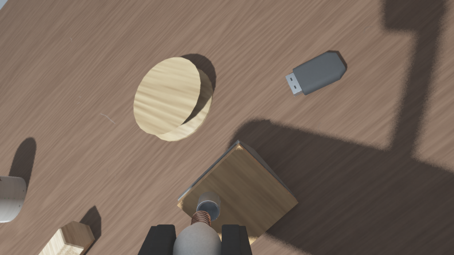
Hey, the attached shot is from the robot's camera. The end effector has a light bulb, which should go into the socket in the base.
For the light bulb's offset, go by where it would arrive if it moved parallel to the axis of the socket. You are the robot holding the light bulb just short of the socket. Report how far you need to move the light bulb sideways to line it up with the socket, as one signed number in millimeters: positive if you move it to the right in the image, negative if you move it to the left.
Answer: +4 mm
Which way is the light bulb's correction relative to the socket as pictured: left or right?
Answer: Right
